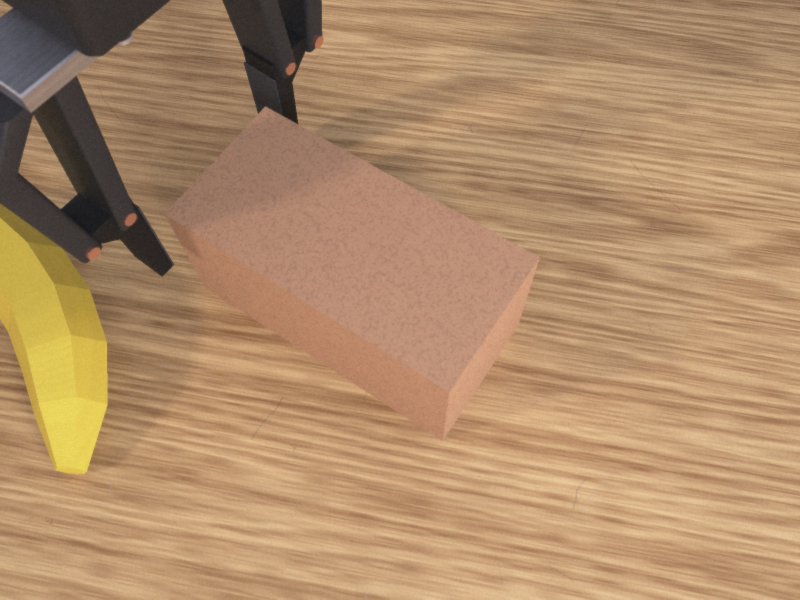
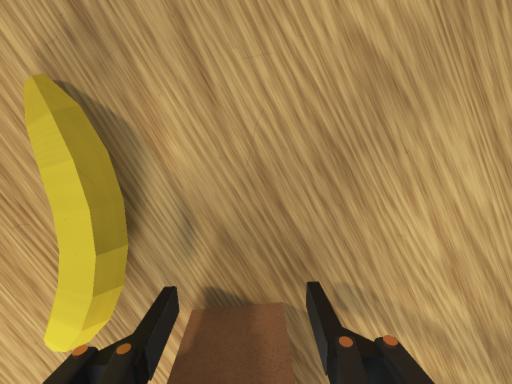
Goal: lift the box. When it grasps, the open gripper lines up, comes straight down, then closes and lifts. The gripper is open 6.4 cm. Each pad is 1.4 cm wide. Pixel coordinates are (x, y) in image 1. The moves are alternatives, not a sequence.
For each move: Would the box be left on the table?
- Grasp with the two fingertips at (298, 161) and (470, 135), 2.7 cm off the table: Yes
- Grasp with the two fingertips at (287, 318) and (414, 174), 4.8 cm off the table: No
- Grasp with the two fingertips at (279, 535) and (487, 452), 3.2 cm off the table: Yes
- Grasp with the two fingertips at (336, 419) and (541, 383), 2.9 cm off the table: Yes
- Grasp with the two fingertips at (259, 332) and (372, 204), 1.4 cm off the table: No
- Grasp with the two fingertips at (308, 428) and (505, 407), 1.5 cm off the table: Yes
